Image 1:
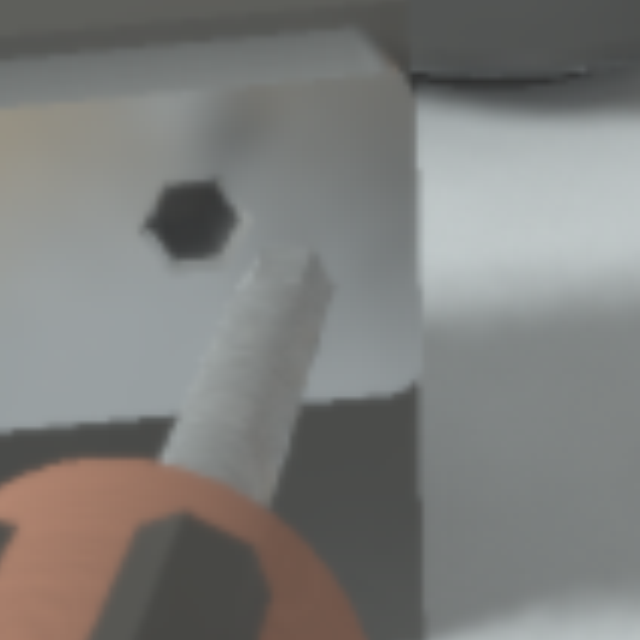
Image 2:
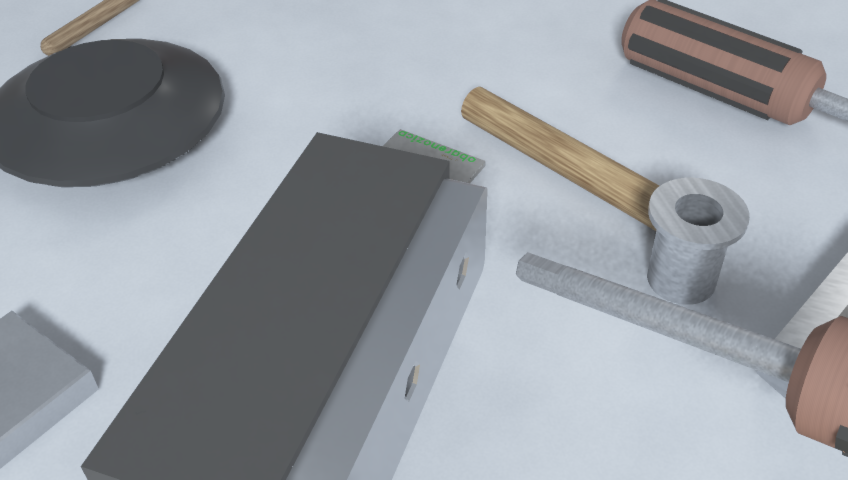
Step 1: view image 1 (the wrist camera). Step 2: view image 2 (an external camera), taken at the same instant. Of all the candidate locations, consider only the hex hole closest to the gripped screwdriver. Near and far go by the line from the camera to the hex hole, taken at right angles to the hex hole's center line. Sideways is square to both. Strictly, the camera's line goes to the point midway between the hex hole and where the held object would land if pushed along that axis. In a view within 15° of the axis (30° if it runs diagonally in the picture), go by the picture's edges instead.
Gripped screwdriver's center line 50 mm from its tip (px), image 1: x=179, y=575
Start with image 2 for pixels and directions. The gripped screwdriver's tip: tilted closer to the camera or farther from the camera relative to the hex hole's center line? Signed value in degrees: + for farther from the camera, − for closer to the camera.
+20
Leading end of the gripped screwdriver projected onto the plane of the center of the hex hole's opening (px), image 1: x=255, y=208
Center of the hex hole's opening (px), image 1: x=196, y=226
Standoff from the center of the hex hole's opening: 12 mm
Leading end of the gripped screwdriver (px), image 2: x=523, y=266
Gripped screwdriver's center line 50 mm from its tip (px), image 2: x=750, y=349
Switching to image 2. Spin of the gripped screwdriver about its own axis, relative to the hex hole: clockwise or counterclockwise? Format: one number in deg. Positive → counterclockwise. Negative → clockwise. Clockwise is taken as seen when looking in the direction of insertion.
-4
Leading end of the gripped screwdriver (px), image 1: x=289, y=282
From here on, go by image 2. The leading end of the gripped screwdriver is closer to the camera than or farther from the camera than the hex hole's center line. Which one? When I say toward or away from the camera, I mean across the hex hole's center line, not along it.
Farther
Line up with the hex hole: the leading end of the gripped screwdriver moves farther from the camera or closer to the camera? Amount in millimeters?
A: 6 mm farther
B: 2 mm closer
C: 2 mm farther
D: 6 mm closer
B
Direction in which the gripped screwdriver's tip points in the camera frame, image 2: [-0.77, -0.29, 0.57]
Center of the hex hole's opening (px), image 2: x=462, y=270
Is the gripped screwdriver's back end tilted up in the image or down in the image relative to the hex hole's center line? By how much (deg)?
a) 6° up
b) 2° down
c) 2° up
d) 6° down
d
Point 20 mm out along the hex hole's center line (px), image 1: x=249, y=358
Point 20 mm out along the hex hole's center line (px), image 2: x=554, y=293
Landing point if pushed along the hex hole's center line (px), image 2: x=469, y=253
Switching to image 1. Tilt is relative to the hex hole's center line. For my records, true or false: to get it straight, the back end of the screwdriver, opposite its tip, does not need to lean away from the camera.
False
